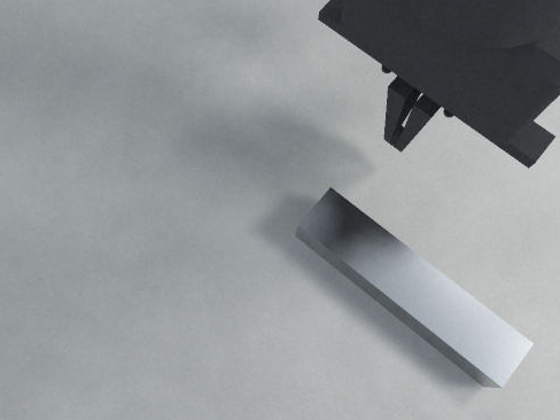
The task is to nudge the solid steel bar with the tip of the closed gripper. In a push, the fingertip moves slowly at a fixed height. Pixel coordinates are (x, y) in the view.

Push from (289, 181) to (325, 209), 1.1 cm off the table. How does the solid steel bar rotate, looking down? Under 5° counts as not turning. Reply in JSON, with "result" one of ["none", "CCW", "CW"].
{"result": "none"}
